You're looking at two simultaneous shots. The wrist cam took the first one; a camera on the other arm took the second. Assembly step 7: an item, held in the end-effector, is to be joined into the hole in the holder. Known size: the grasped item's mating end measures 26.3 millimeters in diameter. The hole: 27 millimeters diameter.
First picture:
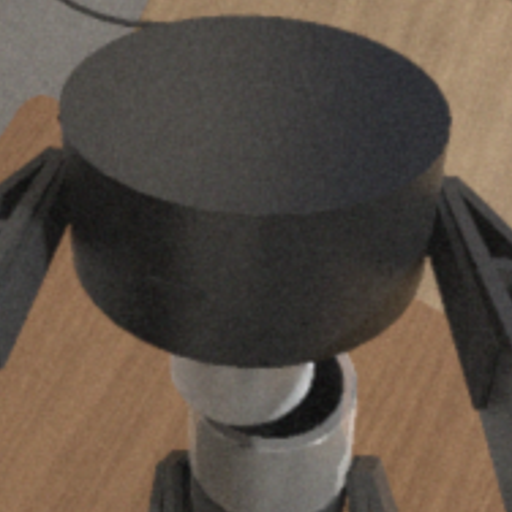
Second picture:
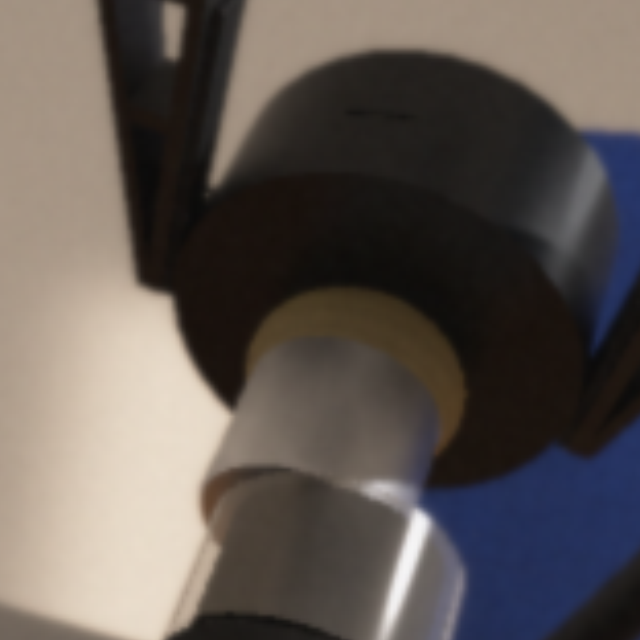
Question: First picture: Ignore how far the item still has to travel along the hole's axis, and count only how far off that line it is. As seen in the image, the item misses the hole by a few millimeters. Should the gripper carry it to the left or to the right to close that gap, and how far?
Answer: To the right, 5.7 mm
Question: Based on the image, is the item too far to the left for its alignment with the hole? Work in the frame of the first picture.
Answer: Yes
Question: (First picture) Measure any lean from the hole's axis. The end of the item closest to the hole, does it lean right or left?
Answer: It leans left.
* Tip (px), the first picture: (240, 368)
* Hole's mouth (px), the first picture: (271, 376)
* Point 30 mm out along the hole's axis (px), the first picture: (274, 252)
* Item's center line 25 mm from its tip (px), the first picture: (245, 266)
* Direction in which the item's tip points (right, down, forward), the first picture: [-0.02, 0.87, 0.49]
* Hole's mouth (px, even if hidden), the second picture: (335, 554)
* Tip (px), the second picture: (293, 533)
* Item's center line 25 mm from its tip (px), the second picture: (351, 391)
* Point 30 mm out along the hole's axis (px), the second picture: (393, 380)
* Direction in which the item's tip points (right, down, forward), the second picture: [-0.34, 0.78, -0.52]
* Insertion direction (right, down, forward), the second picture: [-0.31, 0.79, -0.52]
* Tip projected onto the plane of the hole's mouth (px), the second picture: (291, 541)
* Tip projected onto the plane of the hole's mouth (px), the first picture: (240, 372)
